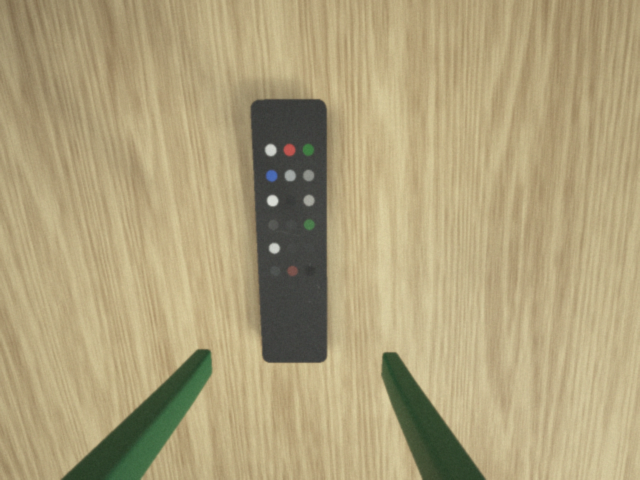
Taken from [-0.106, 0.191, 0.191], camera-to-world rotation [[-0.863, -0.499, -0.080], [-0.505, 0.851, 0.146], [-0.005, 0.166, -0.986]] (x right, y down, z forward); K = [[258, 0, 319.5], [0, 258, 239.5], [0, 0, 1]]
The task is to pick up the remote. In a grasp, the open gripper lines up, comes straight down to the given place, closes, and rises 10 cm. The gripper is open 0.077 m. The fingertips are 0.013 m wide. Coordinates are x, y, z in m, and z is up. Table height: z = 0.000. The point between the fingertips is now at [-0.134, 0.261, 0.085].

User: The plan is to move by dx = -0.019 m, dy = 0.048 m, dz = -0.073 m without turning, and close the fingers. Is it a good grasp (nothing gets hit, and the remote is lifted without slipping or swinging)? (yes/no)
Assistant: no

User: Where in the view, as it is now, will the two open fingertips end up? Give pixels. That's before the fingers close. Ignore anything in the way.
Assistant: [246, 362] and [346, 364]

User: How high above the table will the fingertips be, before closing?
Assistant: 0.012 m

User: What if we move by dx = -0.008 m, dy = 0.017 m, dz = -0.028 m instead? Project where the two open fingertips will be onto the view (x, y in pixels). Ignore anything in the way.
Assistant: [231, 359] and [366, 362]

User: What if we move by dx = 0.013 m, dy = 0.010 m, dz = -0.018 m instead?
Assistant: [194, 344] and [341, 346]

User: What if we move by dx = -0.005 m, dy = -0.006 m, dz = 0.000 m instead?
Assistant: [227, 357] and [398, 359]
